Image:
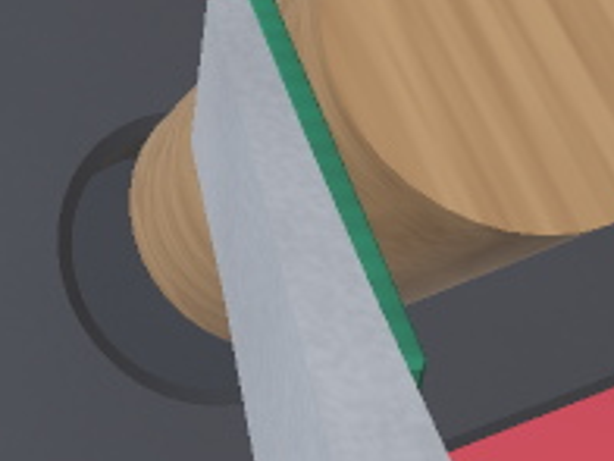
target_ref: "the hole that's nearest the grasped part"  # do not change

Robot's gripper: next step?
It's lined up and straight, so push it straight in.
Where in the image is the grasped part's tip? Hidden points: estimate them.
x=254, y=215
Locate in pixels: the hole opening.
x=197, y=253
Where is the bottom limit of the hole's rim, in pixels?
x=214, y=387
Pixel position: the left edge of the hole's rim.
x=74, y=253
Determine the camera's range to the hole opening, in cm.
25.2 cm
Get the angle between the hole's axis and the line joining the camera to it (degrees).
15.0
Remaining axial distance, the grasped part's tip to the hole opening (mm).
Can't tell exactly when looking along the axis: roughly 15 to 41 mm. A look from the side would settle it.
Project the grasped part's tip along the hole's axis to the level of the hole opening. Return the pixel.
x=194, y=257
